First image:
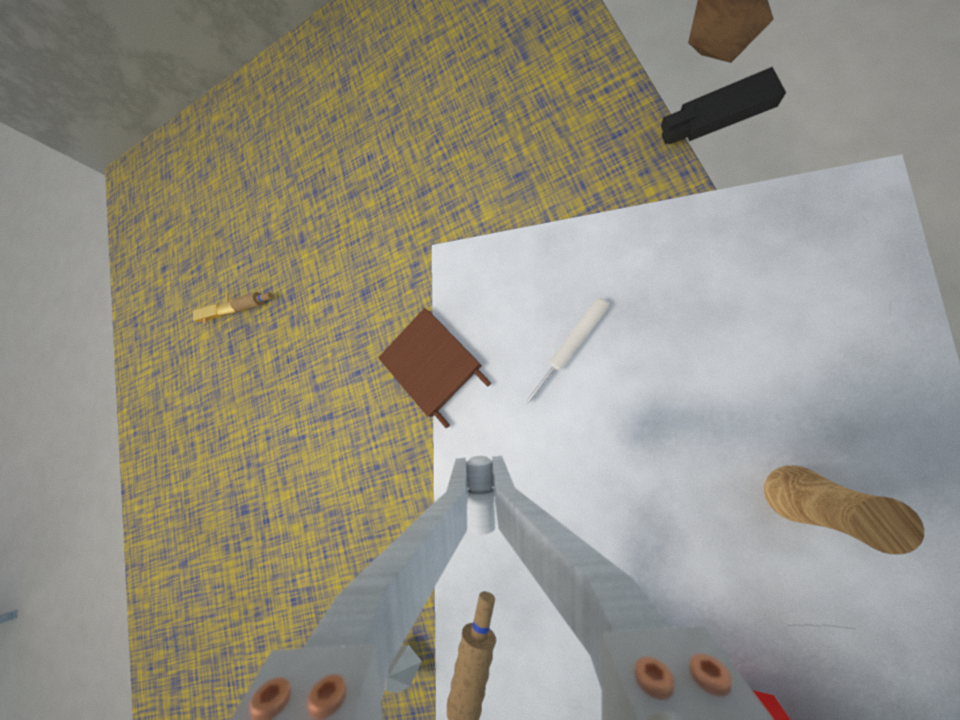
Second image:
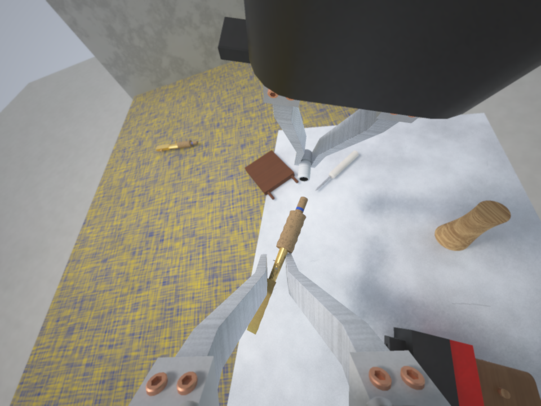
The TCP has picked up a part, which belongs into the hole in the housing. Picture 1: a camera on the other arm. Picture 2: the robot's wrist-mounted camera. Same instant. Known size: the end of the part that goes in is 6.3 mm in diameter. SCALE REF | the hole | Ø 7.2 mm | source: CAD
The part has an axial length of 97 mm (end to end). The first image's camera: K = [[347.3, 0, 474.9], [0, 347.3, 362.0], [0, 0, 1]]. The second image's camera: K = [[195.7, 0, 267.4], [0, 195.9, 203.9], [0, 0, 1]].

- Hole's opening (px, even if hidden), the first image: (482, 529)
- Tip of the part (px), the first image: (487, 596)
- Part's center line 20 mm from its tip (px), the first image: (475, 650)
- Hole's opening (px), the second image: (303, 179)
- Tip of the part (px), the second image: (304, 198)
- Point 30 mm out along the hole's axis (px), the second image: (300, 212)
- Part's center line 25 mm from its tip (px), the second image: (292, 227)
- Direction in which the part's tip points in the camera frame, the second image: [0.40, -0.86, 0.32]
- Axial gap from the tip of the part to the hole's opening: 21 mm
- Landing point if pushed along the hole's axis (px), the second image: (306, 174)
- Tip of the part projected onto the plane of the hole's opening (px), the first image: (484, 539)

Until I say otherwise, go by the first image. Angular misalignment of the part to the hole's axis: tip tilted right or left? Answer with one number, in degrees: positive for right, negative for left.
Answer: 15

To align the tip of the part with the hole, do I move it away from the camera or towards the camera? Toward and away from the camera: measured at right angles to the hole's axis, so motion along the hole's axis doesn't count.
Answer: Away

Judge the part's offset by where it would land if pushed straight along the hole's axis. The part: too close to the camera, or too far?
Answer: Too close

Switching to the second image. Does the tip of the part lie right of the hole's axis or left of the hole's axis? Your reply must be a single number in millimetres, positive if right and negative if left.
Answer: 2

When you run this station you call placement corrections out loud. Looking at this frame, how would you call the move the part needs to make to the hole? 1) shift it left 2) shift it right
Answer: 1

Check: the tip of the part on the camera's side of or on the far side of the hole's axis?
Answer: Camera's side
